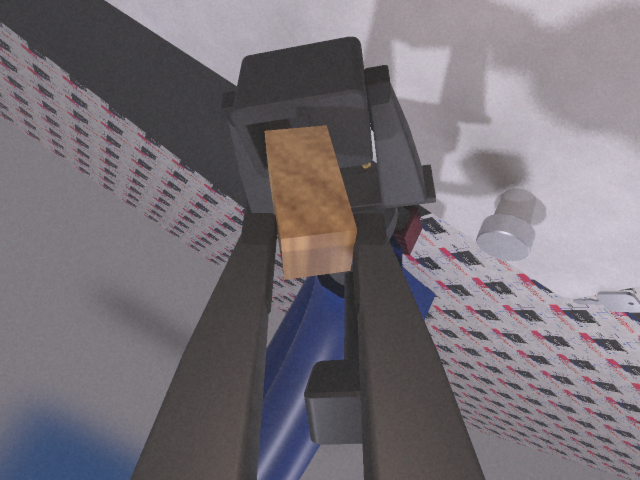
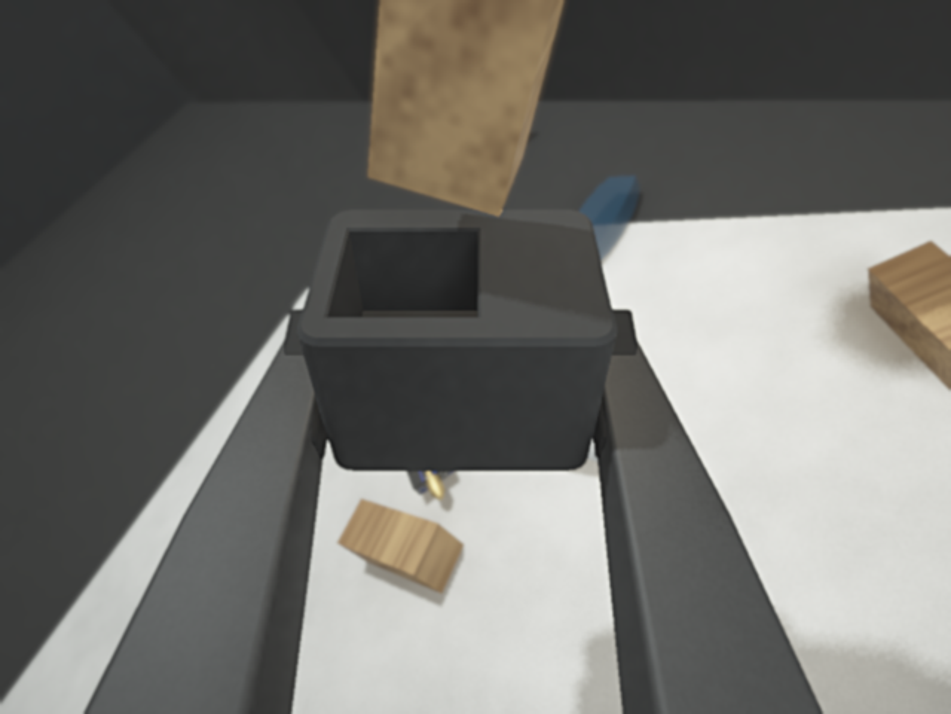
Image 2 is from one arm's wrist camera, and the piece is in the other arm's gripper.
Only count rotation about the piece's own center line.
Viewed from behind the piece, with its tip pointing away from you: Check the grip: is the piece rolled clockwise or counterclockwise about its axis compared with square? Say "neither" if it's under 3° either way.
neither
